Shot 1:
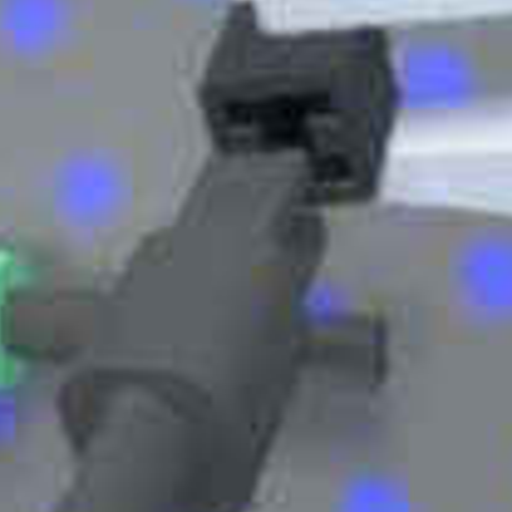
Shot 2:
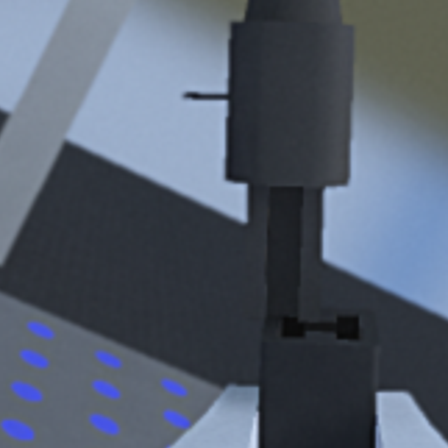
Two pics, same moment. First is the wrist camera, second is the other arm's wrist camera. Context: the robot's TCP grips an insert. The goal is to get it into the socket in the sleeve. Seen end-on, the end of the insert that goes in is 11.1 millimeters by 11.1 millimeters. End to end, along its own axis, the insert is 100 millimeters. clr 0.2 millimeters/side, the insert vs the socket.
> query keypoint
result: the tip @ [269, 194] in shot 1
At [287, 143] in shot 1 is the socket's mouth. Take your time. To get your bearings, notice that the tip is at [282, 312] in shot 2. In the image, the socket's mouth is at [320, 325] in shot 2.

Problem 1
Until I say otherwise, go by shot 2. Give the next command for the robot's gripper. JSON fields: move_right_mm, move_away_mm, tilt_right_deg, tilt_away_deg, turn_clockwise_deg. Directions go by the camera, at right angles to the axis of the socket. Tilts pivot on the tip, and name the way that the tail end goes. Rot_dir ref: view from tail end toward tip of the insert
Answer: {"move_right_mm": 5.6, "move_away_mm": -3.4, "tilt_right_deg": 0, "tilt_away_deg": -5, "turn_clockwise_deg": 0}
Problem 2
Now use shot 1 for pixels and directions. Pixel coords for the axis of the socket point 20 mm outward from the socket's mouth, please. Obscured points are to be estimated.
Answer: [254, 249]
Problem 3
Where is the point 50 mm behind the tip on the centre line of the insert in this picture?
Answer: [127, 505]
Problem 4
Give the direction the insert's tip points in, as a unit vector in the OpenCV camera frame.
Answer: [0.39, -0.45, 0.81]
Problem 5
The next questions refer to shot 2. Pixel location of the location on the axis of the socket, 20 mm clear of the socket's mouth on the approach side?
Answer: [325, 188]
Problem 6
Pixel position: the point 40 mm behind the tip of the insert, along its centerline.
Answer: [292, 41]
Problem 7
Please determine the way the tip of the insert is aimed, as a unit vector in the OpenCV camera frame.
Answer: [-0.04, 1.00, 0.00]
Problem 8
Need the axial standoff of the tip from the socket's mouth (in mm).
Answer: 1 mm
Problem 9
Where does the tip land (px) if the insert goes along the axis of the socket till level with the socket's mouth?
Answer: [282, 316]
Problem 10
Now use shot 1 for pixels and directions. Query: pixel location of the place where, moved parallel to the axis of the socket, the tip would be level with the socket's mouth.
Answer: [270, 191]
